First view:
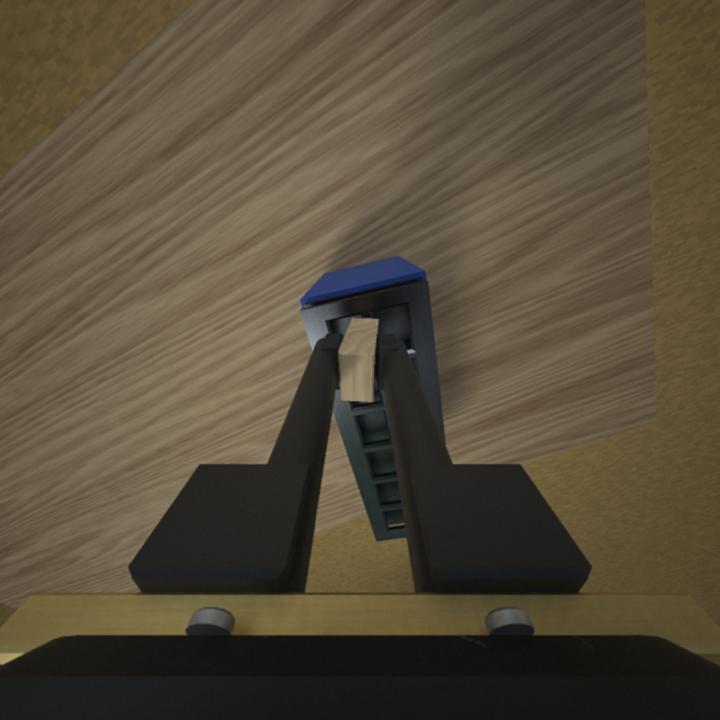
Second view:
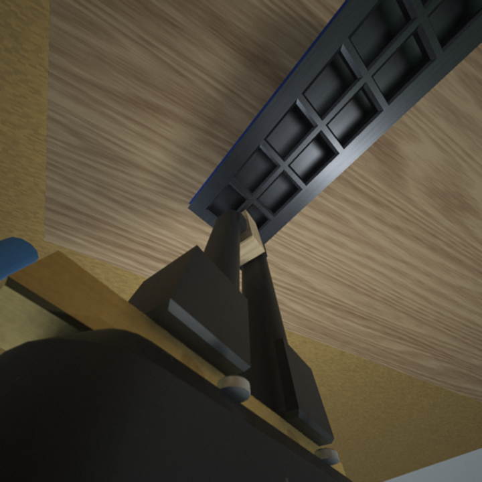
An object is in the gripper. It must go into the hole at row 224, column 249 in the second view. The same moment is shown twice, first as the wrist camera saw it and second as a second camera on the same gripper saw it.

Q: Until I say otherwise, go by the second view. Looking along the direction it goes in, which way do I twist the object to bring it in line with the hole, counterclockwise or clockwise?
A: Twist it 13° counterclockwise.
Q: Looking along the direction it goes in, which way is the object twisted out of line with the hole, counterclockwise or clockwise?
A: It's twisted 13° clockwise out of line.
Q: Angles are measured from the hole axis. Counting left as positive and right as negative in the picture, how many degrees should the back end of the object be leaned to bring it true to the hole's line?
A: 4°
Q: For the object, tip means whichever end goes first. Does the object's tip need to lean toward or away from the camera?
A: It needs to lean away from the camera.
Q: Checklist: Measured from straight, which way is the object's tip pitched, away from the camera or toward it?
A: The tip is pitched 4° toward the camera.
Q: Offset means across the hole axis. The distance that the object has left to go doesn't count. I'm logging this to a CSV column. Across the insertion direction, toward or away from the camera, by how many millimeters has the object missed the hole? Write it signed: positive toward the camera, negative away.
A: 4
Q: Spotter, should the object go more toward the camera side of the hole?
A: No
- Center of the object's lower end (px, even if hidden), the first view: (365, 338)
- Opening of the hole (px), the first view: (350, 341)
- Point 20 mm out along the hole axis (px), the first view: (349, 355)
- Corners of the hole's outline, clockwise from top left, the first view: (328, 322), (360, 315), (370, 358), (340, 364)
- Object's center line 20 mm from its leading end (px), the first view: (361, 353)
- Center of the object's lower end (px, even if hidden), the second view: (238, 223)
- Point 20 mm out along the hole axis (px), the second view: (250, 233)
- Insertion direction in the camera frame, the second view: [0.00, -0.44, 0.90]
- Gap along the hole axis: 0.008 m
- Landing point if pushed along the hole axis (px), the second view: (239, 220)
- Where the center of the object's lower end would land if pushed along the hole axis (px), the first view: (364, 332)
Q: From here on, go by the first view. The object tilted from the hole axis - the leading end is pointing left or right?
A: Right
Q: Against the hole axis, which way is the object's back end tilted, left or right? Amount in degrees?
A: Left, 6 degrees
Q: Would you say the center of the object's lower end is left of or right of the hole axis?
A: Right
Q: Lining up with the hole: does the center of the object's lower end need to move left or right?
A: Left
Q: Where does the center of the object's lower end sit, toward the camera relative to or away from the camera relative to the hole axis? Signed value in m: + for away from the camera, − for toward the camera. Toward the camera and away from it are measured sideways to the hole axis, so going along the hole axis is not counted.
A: -0.005
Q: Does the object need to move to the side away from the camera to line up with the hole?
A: Yes
